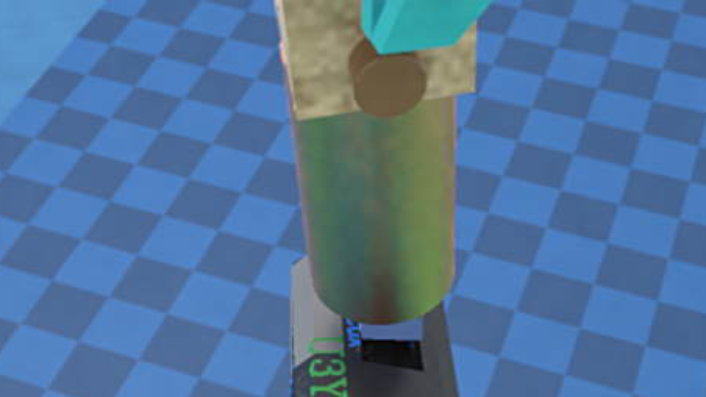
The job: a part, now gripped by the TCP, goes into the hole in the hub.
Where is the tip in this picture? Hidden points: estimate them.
(384,307)
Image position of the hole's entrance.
(389,334)
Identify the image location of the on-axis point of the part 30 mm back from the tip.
(368,53)
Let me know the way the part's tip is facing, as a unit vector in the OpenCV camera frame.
[0.11, 0.60, 0.79]
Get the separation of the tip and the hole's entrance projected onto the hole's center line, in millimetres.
2 mm
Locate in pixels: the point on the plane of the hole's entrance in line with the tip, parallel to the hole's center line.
(382,322)
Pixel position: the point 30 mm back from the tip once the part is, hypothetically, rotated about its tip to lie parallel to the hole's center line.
(411,29)
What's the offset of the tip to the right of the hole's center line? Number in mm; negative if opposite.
-1
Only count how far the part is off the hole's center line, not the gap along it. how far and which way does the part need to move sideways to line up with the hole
1 mm right
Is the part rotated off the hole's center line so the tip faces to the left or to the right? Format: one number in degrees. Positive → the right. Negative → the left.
6
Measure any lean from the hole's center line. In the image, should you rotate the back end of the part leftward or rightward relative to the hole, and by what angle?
Rightward, 6°
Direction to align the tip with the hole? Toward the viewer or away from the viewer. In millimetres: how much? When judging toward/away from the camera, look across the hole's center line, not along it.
Toward, 2 mm
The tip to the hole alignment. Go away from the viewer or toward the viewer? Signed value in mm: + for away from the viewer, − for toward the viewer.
-2
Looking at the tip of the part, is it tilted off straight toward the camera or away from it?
Away
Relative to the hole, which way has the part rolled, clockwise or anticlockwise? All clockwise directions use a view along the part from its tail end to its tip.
Anticlockwise
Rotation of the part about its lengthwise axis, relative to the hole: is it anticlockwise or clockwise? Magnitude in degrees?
Anticlockwise, 5°
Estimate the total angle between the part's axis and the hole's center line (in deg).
10°
